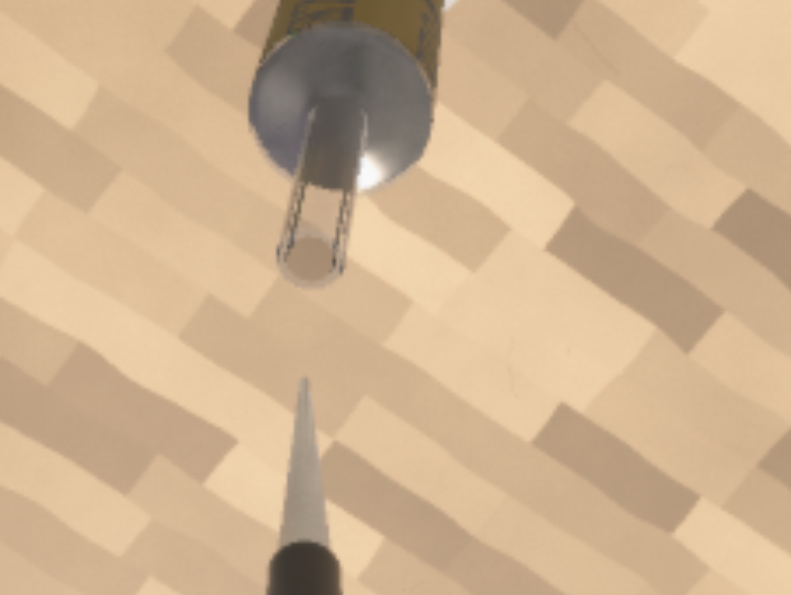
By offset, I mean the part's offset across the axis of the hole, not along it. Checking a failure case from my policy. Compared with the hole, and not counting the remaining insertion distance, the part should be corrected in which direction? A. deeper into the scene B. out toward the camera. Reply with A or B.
B

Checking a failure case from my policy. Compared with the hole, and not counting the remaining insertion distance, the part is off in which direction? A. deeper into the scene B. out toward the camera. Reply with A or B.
A

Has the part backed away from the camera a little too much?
Yes

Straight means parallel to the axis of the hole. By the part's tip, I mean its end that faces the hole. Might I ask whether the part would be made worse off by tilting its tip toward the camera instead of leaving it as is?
No

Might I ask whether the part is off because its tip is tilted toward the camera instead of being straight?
No

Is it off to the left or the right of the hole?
right

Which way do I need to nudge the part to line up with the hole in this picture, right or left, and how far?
Left, 2 mm

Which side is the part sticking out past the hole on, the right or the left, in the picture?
right

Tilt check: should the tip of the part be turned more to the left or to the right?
right

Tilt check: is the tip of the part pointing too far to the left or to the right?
left

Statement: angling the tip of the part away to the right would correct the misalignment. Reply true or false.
true
